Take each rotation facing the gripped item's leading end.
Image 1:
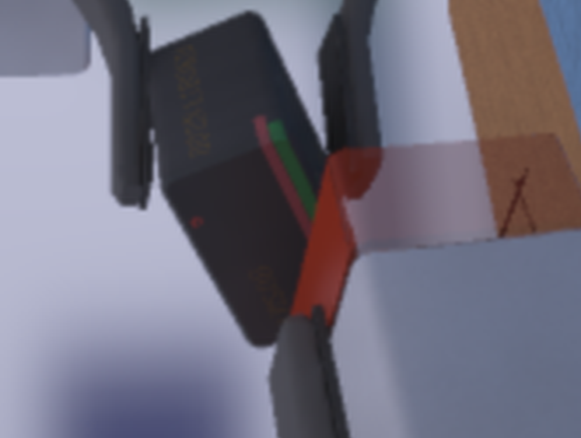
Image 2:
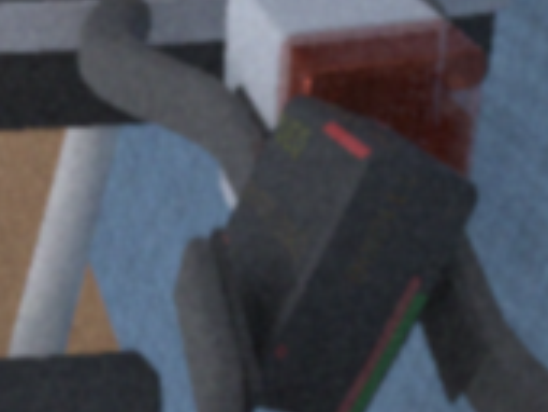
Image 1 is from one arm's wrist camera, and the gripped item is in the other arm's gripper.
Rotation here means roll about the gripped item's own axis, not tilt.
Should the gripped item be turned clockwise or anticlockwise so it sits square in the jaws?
Clockwise
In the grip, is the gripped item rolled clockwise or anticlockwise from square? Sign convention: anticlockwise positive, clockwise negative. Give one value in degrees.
26.0
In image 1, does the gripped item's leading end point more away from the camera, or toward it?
Toward
